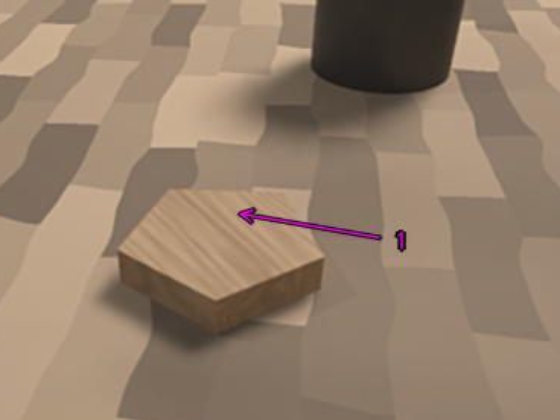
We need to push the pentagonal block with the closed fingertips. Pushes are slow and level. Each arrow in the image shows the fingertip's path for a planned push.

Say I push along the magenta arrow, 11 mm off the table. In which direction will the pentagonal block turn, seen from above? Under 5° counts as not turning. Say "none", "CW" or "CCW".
CCW

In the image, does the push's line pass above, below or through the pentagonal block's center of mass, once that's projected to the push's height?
Above it

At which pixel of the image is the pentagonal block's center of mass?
[221, 250]
